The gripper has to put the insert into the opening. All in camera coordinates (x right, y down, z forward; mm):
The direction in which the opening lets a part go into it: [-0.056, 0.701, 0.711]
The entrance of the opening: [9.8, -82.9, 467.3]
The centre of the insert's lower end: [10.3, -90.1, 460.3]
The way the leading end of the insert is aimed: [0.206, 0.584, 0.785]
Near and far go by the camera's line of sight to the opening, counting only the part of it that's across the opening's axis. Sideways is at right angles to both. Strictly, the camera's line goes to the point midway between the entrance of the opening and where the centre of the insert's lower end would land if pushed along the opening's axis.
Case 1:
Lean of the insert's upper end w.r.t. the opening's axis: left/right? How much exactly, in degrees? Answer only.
Left, 14°
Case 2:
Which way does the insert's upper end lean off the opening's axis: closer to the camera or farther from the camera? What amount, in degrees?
Closer, 9°
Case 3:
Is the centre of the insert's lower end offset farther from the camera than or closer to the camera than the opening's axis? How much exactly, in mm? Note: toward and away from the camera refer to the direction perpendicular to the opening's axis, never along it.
Farther, 0.2 mm
